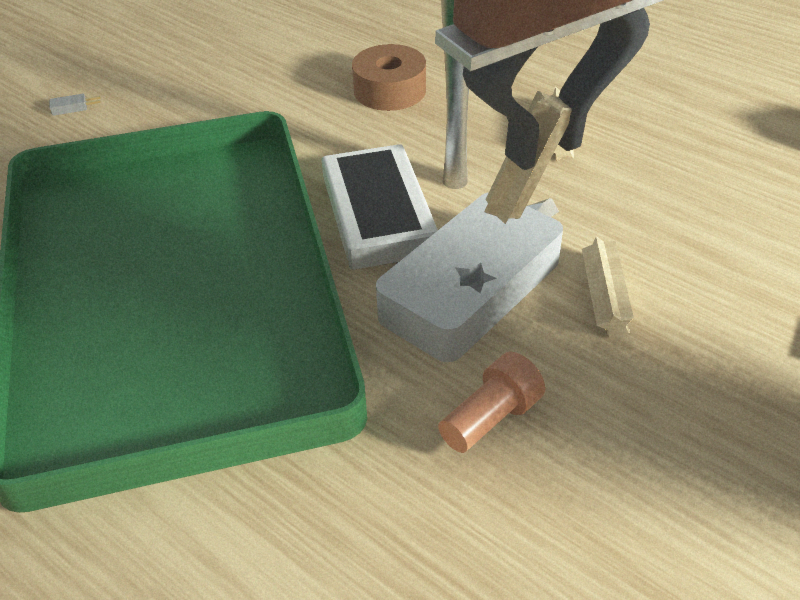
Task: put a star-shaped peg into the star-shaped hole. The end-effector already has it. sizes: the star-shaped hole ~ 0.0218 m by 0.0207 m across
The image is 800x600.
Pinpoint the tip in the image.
(499, 212)
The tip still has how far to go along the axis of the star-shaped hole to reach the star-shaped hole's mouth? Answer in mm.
46.8 mm
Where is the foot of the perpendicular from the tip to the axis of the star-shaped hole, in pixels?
(477, 201)
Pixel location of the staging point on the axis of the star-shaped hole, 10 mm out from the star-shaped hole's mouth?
(474, 262)
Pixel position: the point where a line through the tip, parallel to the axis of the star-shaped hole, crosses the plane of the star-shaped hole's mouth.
(494, 288)
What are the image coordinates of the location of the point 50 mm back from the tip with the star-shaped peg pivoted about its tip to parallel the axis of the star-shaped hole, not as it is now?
(506, 115)
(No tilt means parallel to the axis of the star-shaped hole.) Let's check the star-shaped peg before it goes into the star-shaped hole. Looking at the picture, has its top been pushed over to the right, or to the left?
Right
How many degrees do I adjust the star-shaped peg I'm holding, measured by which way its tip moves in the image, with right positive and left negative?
20°
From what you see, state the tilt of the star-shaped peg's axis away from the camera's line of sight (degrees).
61°
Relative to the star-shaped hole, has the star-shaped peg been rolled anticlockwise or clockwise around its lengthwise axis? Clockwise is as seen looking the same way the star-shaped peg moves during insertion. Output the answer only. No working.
clockwise
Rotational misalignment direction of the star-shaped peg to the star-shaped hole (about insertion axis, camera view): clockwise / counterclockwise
clockwise
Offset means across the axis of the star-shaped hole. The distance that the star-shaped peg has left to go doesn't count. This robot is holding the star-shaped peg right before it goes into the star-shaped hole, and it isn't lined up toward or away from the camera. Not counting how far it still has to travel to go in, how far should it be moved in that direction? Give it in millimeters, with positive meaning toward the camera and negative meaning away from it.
-6.9 mm
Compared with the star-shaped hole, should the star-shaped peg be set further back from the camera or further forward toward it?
Further back
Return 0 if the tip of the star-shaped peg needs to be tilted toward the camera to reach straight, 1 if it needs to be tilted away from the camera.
1
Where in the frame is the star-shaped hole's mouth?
(473, 277)
